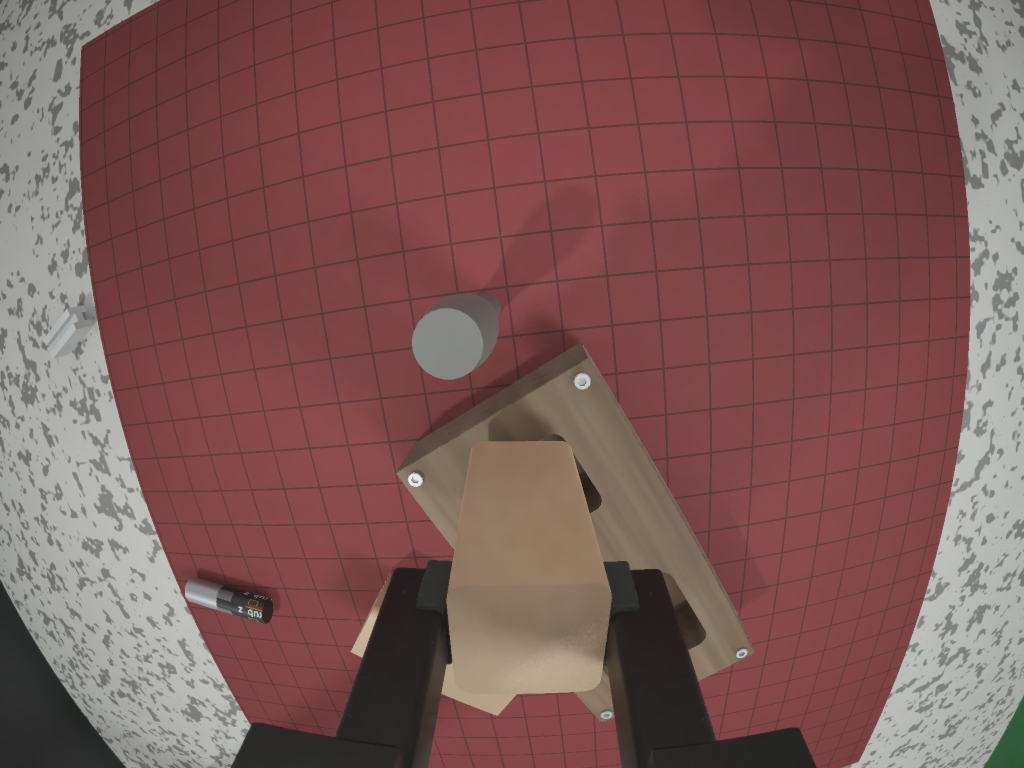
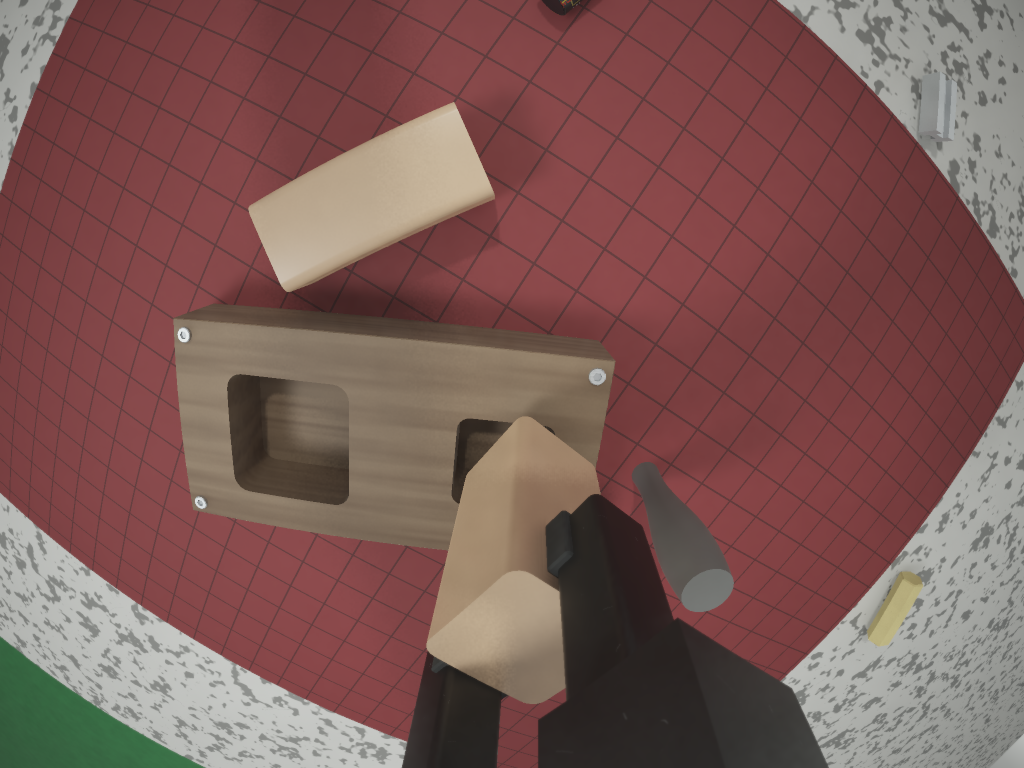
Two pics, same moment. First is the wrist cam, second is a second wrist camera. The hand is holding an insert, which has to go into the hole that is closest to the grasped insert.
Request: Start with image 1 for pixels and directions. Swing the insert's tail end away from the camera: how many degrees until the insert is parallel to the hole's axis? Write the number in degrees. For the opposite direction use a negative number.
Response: -1.6
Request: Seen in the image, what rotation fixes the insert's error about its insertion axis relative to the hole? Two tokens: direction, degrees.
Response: anticlockwise 32.4
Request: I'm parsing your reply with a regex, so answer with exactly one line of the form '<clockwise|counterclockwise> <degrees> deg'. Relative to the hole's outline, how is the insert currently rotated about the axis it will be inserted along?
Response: clockwise 32.4 deg
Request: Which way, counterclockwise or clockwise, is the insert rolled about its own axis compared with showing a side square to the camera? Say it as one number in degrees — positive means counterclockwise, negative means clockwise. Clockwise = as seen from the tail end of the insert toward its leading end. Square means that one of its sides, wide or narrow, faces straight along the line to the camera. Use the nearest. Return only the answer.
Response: -2.5
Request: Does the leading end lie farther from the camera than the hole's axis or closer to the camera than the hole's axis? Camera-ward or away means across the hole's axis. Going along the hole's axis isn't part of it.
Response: closer
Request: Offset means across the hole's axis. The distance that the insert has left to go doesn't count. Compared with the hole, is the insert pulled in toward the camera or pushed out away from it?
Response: Pulled in
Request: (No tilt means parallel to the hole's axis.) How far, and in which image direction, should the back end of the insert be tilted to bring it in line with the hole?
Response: 4.0° to the left
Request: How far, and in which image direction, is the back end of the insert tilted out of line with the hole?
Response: 4.0° to the right
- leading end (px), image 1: (521, 486)
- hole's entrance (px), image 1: (541, 491)
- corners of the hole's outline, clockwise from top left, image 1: (476, 476), (558, 429), (606, 504), (526, 546)
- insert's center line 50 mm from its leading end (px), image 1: (525, 579)
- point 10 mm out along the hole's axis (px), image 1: (541, 504)
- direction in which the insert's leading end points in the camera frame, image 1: [0.00, -0.28, 0.96]
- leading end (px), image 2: (530, 476)
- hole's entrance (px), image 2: (502, 466)
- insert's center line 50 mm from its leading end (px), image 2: (528, 576)
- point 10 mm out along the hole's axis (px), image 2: (502, 480)
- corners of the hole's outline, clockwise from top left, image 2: (457, 417), (557, 427), (543, 512), (450, 503)
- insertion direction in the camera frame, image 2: [-0.02, -0.30, 0.95]
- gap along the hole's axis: 0.97 cm
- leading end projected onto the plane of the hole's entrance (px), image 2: (528, 463)
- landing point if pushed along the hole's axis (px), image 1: (522, 474)
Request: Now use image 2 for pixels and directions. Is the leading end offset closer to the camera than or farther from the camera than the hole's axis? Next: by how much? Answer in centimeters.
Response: closer, 0.07 cm
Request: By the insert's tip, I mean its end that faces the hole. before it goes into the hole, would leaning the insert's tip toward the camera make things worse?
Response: yes
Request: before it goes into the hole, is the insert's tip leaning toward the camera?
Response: yes
